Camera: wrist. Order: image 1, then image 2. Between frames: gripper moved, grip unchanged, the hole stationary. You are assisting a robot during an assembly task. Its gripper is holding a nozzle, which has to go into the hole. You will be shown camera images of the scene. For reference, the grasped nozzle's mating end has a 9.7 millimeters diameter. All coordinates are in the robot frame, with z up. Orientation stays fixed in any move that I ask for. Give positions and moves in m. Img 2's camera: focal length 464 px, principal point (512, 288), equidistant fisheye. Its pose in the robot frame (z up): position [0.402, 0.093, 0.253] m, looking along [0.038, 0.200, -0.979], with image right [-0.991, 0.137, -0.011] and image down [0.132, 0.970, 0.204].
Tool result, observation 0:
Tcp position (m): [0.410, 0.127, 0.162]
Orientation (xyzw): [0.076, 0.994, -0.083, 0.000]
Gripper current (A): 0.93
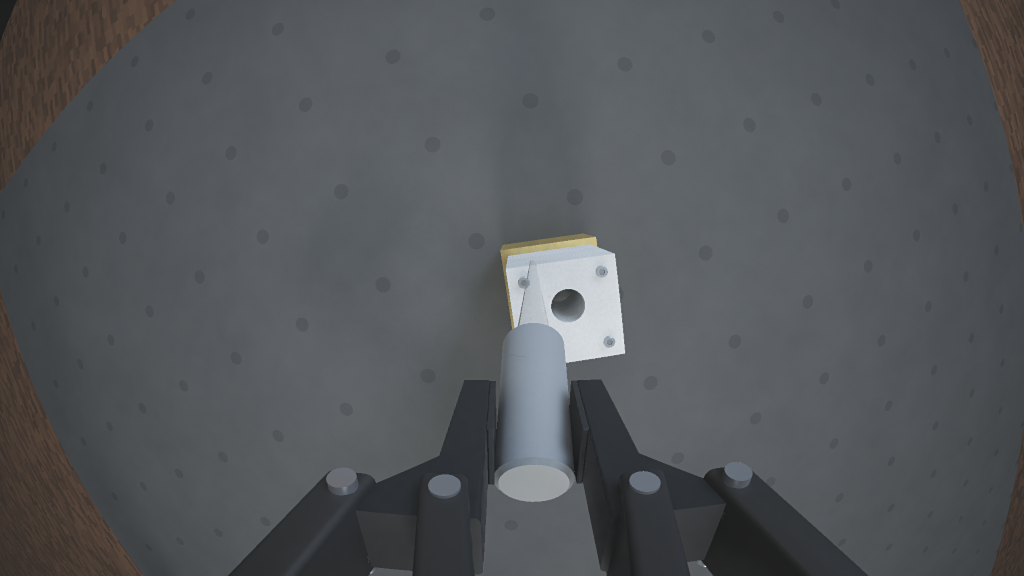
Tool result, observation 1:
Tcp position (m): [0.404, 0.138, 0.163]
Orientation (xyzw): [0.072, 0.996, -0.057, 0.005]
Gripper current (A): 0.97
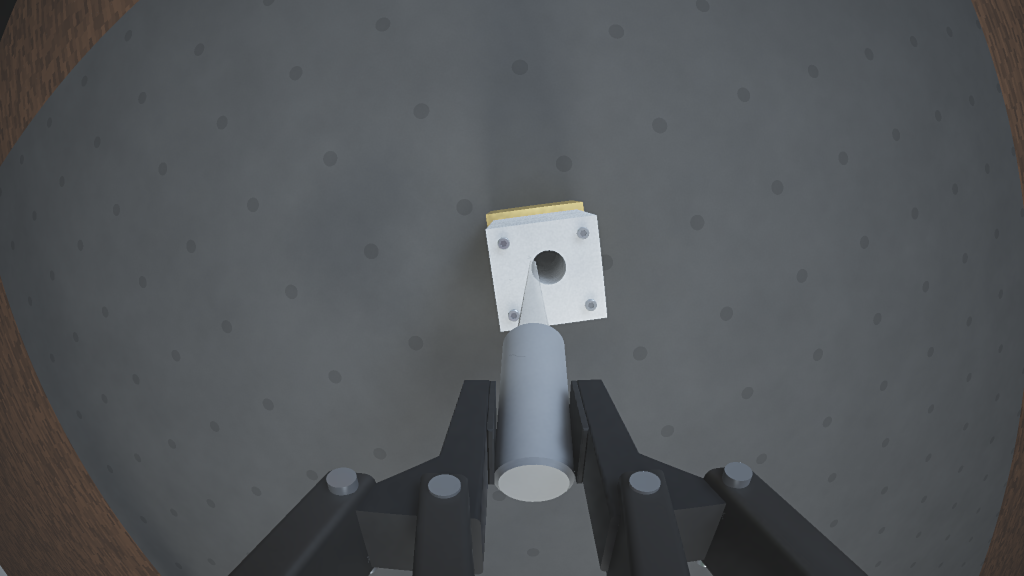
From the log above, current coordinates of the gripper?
[0.404, 0.138, 0.163]

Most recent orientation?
[0.072, 0.996, -0.057, 0.005]

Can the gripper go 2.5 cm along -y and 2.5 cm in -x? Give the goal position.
[0.379, 0.113, 0.163]
